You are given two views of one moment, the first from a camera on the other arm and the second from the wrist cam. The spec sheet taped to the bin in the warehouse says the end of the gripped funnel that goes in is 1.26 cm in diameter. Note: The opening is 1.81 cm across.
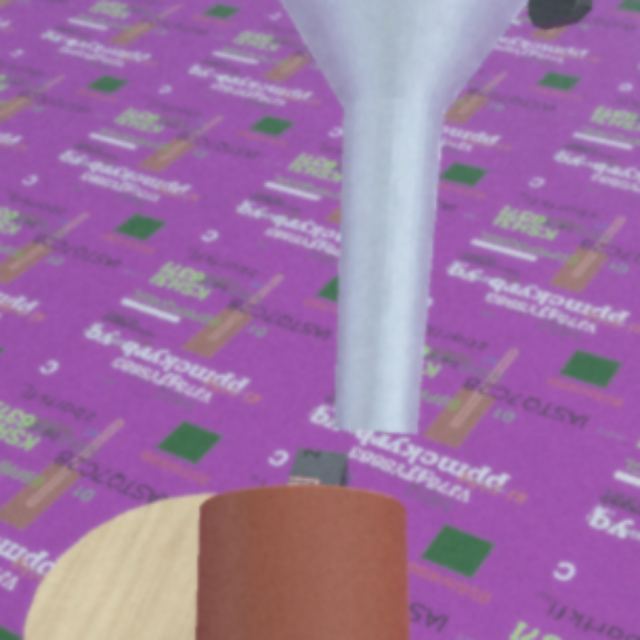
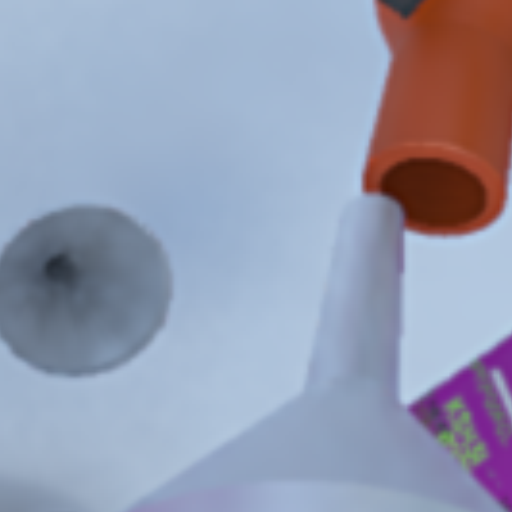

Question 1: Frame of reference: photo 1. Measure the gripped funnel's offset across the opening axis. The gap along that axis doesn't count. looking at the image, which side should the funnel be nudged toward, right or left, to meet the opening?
left

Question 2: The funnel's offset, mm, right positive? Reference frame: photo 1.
8.8 mm

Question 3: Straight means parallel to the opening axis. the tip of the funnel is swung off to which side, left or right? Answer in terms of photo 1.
left

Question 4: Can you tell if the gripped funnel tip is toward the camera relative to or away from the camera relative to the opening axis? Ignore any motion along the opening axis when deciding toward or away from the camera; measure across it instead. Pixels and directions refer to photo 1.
away

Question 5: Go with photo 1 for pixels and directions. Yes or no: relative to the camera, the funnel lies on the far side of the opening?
Yes

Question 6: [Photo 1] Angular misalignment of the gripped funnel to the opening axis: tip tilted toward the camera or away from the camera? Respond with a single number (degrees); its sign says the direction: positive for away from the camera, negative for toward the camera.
+15
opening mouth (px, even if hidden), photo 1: (302, 507)
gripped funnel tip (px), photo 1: (375, 431)
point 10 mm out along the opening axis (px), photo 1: (302, 424)
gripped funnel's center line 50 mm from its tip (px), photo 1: (398, 34)
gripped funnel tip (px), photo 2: (372, 219)
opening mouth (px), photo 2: (433, 193)
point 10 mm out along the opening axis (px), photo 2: (424, 241)
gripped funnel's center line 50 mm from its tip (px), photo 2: (342, 472)
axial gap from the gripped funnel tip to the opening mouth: 9.8 mm
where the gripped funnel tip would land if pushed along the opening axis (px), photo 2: (383, 172)
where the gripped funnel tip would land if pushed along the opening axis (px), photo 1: (377, 511)
